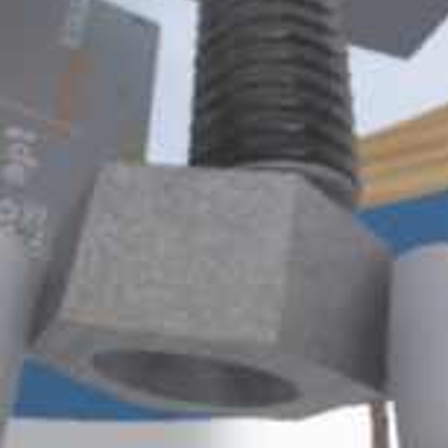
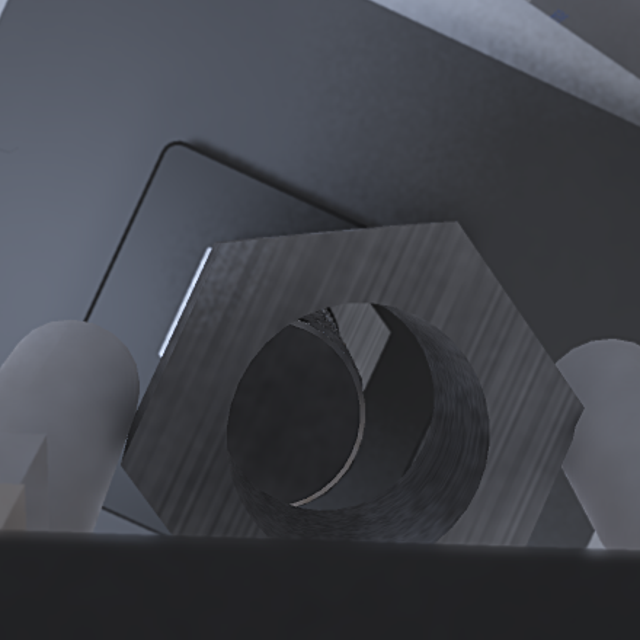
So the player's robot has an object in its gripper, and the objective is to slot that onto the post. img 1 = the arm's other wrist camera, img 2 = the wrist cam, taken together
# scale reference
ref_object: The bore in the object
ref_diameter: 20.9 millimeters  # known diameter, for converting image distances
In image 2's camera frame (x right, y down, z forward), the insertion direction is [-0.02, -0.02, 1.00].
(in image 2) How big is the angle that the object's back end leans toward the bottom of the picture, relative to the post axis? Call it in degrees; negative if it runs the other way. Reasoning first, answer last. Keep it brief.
Leading end at (327, 400)
10 mm back along its center line: (345, 420)
If it were straight, that would be at (332, 420)
The difference has a component of 0.7 px toward the top of the picture
At about 11.73 px/mm, that's 0.7 / 11.73 = 0.1 mm
Its back end leans asin(0.1 / 10) = 1° that way, so its leading end points toward the bottom of the picture
Final answer: -1

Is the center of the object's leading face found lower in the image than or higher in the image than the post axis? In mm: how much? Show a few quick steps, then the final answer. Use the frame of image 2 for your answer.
Leading end at (327, 400), post at (267, 414)
Gap along the axis ≈ 2.2 mm
Pushed straight on, it lands at (326, 396)
Its miss has a component of 17.5 px toward the top of the picture
Scale that way ≈ 10.26 px/mm
Offset = 17.5 / 10.26 = 1.7 mm
Final answer: higher, 1.7 mm

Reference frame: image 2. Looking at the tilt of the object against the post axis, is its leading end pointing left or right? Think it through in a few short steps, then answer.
Leading end at (327, 400)
10 mm back along its center line: (345, 420)
If it were straight, that would be at (332, 420)
The difference has a component of 13.0 px right
At about 11.76 px/mm, that's 13.0 / 11.76 = 1.1 mm
Its back end leans asin(1.1 / 10) = 6° that way, so its leading end points left
Final answer: left

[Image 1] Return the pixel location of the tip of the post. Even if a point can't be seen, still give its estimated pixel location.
(273, 213)

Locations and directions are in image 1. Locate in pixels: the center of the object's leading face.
(219, 237)

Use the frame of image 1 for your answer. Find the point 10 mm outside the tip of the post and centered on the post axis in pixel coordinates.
(273, 297)

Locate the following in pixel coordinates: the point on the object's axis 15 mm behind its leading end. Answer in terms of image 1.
(197, 364)

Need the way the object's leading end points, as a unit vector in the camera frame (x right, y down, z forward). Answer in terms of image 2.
[-0.13, -0.01, 0.99]

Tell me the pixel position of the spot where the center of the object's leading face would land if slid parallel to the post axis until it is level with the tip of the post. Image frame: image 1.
(220, 220)
